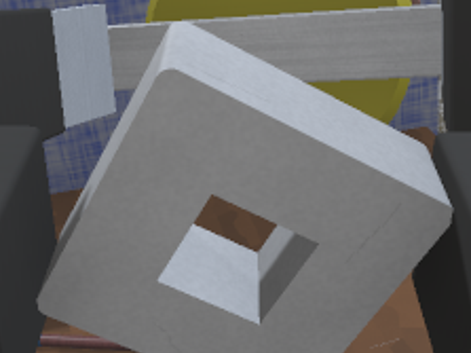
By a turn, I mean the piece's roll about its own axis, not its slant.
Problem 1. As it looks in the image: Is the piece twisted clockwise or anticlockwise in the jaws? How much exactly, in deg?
28° clockwise
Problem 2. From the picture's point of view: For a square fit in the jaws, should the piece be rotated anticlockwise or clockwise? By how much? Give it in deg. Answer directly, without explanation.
28° anticlockwise
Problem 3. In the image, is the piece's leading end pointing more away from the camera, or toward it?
away
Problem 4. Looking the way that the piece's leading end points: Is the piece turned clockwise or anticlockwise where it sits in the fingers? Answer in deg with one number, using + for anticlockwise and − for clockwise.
-28
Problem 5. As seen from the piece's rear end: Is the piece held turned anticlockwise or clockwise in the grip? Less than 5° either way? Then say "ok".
clockwise
